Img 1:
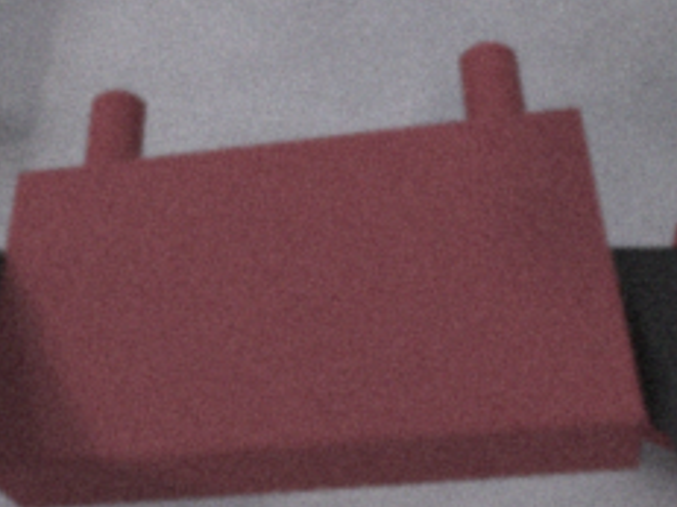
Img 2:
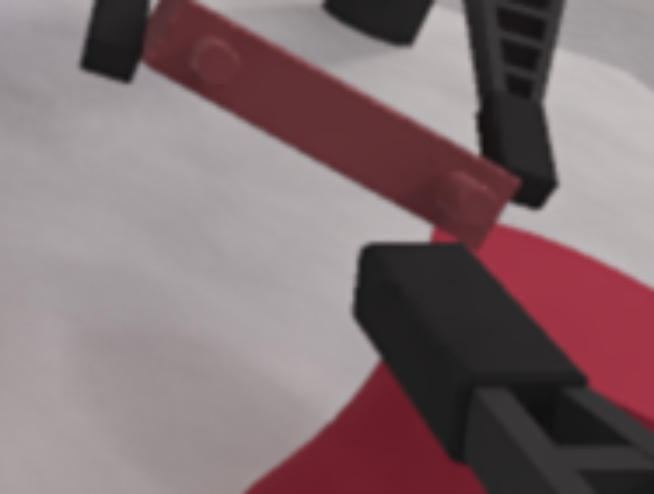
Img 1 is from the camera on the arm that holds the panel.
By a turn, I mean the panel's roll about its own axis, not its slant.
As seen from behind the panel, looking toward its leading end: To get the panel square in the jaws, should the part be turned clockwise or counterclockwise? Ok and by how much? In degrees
clockwise, 12°
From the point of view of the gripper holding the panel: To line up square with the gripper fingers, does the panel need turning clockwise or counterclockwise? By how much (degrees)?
clockwise, 12°
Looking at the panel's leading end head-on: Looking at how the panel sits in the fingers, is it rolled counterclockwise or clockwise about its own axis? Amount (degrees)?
clockwise, 12°
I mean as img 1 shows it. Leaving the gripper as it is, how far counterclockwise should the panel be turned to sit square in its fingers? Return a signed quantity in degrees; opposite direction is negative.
-12
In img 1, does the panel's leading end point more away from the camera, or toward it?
away
